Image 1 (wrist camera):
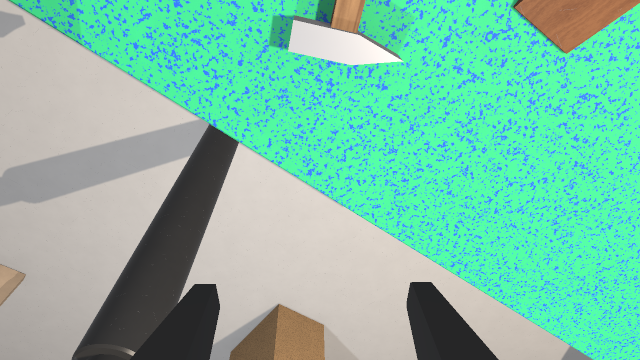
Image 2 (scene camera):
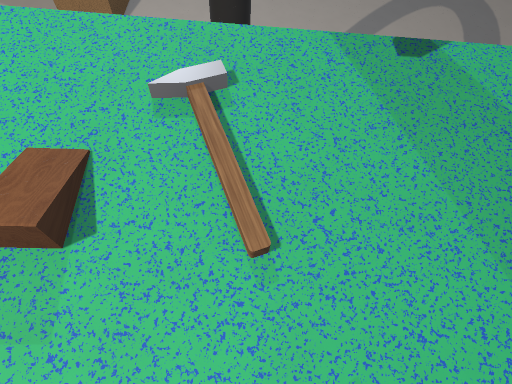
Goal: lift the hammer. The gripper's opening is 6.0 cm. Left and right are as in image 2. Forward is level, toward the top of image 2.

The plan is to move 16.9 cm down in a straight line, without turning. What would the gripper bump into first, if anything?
Nothing
